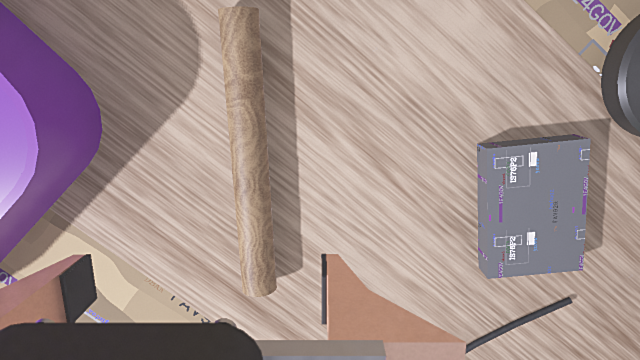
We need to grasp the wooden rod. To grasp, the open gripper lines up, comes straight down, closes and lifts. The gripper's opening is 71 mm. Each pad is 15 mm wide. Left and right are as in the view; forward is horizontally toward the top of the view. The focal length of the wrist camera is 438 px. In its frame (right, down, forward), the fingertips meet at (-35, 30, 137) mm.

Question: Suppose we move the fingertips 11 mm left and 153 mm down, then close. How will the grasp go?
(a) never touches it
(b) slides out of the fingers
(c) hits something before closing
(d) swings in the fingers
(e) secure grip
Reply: b

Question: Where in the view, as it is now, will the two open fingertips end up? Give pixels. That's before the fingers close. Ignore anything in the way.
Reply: (195, 166) and (304, 166)

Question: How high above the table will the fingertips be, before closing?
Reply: 21 mm
